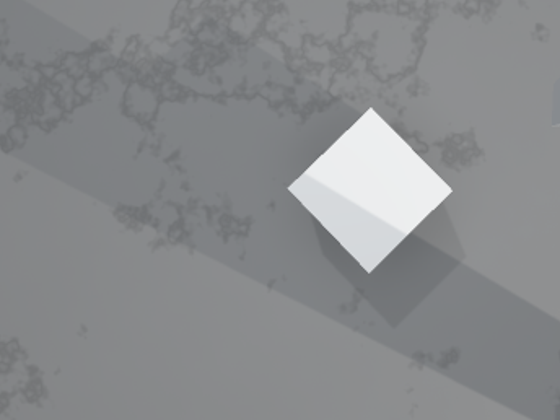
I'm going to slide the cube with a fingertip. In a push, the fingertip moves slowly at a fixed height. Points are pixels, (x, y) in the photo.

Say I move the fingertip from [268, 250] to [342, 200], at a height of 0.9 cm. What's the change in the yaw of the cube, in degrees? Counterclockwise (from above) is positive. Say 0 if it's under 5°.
0
